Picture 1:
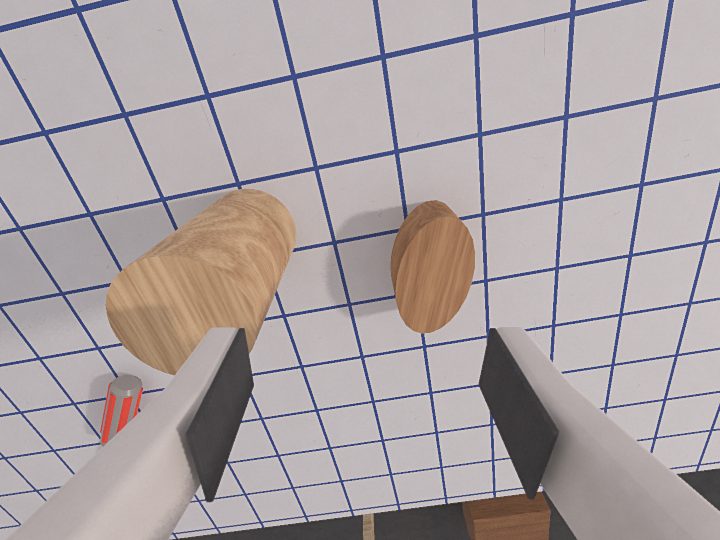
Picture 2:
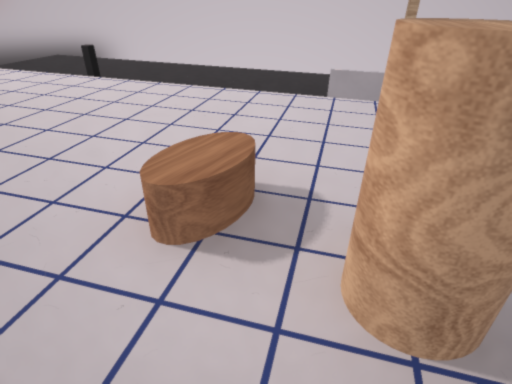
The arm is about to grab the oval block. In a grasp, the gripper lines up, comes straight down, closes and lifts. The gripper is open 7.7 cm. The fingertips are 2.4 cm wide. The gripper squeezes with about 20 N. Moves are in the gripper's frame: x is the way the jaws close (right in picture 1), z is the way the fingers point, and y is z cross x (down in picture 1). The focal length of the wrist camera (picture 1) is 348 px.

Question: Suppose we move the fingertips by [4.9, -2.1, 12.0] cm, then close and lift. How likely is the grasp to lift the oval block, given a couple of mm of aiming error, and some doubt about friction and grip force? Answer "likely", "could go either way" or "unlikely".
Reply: could go either way

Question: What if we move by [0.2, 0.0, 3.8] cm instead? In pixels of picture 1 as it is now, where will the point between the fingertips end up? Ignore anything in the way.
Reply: [369, 298]

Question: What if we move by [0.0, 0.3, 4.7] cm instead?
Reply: [363, 293]
